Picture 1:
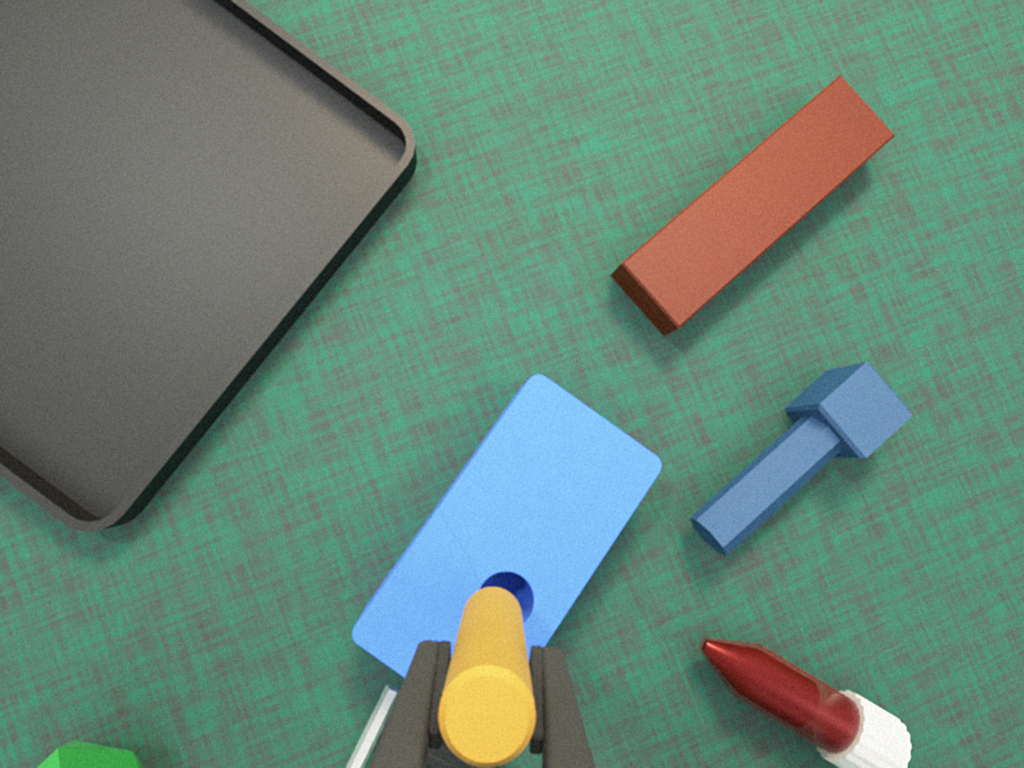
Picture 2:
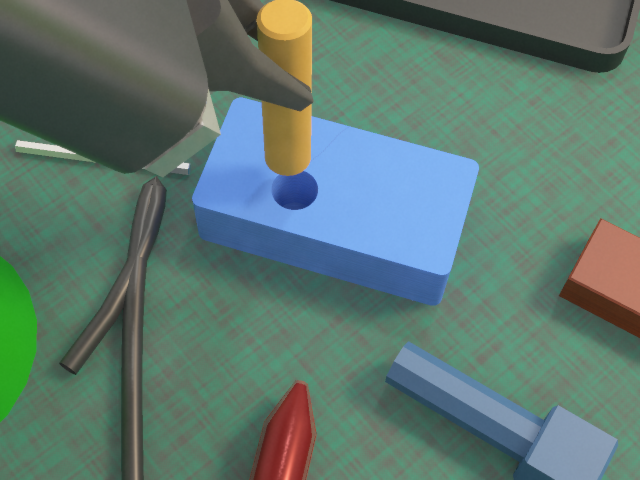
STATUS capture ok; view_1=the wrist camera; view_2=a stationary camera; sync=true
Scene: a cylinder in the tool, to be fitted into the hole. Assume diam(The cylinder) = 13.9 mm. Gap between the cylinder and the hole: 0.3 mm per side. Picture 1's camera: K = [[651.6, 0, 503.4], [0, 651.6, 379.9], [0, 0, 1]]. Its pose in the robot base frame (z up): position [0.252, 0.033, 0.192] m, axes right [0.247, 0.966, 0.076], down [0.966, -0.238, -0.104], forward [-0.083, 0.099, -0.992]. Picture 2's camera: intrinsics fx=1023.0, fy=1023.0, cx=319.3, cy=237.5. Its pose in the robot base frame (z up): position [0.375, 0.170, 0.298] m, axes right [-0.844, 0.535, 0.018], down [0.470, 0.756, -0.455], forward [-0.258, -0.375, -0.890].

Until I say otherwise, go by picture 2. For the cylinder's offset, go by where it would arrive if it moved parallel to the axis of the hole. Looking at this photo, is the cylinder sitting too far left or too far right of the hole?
It's sitting too far left.

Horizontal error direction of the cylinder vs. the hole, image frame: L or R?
L

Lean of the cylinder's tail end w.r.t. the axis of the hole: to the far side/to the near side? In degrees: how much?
far side, 4°

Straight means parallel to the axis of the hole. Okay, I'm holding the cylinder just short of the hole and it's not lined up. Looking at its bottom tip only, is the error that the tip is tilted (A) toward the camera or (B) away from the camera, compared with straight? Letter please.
A

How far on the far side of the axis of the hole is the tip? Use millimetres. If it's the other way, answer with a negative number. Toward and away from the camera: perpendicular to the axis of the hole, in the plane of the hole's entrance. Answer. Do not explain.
+3.7

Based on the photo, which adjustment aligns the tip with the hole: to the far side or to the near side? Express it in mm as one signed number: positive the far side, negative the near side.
-3.7
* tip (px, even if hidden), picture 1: [492, 616]
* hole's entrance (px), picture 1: [505, 600]
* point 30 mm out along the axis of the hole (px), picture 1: [517, 633]
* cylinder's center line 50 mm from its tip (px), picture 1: [488, 691]
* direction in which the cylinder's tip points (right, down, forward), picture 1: [0.00, 0.12, 0.99]
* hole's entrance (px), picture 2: [294, 189]
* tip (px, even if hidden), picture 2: [287, 158]
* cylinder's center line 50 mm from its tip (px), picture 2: [285, 45]
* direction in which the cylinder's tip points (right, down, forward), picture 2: [-0.01, 0.52, 0.85]
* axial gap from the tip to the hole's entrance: 12.1 mm
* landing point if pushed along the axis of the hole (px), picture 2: [288, 179]
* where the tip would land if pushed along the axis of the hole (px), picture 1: [489, 604]

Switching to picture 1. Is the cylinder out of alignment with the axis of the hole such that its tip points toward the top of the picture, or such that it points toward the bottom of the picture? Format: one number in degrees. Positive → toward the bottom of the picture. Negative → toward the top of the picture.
+1

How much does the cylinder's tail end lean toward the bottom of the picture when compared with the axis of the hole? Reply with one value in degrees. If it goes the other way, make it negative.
-1
